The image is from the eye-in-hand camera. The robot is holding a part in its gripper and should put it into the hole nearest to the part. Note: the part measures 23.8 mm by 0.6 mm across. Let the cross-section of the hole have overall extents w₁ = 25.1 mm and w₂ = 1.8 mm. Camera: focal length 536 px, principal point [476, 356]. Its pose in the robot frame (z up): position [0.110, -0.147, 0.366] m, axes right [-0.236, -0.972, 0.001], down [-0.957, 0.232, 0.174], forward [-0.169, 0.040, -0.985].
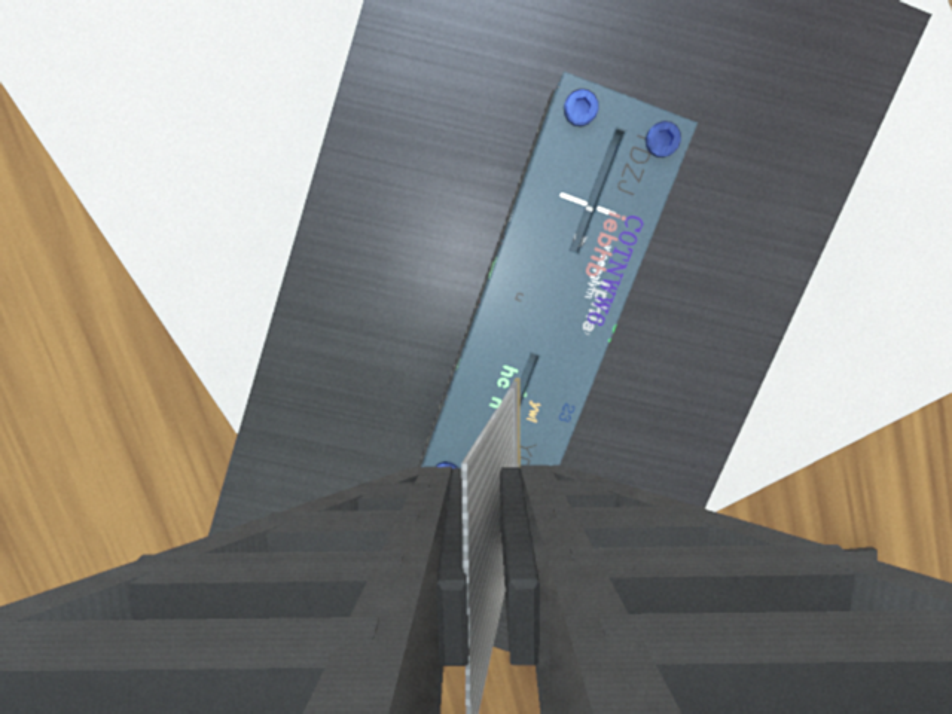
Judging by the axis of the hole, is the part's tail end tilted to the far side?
no
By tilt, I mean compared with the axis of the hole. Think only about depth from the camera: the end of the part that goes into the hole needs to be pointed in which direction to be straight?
Toward the camera
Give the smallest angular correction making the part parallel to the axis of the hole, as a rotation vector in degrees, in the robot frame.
[9, -6, 0]
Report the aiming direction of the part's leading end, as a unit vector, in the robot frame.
[-0.10, -0.15, -0.98]
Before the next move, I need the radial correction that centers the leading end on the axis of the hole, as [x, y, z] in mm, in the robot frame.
[-1.5, -1.3, 0.0]
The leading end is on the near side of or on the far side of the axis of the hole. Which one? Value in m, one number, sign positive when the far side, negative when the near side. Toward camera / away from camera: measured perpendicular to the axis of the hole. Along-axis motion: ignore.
-0.0016
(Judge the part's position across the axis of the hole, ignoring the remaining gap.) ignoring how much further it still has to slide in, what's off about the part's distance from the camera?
it's too close
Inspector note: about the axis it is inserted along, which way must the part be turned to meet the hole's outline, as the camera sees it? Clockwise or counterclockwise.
clockwise
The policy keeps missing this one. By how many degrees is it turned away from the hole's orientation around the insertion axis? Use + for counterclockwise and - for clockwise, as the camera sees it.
21°
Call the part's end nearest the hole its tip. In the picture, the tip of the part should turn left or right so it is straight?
left
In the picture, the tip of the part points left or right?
right
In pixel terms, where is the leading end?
[518, 450]
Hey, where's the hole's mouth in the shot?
[514, 408]
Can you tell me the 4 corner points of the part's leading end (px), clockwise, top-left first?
[516, 380], [519, 380], [520, 519], [516, 519]
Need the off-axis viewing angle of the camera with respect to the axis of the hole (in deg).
16
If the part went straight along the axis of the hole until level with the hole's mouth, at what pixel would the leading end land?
[507, 403]
